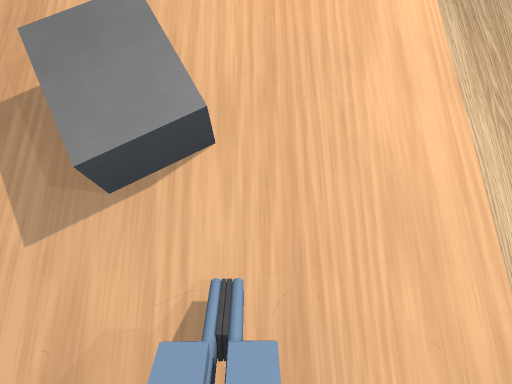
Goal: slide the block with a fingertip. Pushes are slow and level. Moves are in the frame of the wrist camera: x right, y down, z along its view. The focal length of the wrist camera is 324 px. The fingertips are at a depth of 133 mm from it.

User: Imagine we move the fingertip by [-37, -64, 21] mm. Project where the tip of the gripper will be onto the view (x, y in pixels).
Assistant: [152, 143]

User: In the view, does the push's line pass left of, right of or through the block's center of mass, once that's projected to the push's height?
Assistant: Through it

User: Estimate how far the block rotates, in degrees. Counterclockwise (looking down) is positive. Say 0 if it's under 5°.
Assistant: 0
